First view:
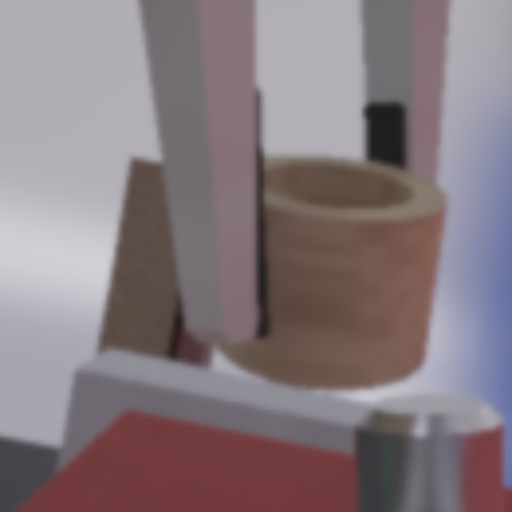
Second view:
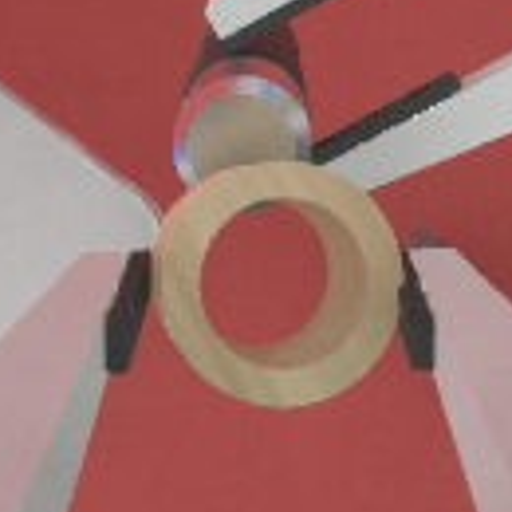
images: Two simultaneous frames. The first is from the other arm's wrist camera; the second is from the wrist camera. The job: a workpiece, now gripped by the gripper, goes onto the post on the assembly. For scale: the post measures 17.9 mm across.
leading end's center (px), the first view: (320, 346)
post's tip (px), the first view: (428, 403)
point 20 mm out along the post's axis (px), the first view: (427, 234)
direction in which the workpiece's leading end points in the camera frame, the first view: [-0.12, 0.89, 0.45]
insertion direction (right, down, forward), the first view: [0.01, 0.98, 0.20]
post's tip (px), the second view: (241, 147)
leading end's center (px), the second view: (255, 271)
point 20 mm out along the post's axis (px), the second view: (238, 186)
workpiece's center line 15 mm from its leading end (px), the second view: (276, 279)
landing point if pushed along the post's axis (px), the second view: (256, 255)
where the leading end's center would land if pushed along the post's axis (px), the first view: (321, 397)
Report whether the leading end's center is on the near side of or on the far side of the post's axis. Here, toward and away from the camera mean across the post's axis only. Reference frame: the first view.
far side
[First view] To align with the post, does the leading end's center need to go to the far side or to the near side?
near side
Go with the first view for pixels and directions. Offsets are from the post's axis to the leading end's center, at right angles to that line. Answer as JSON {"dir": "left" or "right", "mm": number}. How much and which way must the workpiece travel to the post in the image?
{"dir": "right", "mm": 13.1}
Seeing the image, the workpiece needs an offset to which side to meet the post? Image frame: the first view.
The right
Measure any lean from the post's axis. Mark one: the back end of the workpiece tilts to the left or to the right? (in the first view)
right
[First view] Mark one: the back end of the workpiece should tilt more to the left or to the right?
left
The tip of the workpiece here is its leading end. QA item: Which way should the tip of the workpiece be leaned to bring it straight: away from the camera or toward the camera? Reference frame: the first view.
The tip should be leaned 16° toward the camera.
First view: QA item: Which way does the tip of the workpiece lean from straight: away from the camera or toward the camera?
The tip leans 16° away from the camera.
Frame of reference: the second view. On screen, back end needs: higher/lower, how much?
Lower, 14°
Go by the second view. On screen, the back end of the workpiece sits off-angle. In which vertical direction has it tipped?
Up
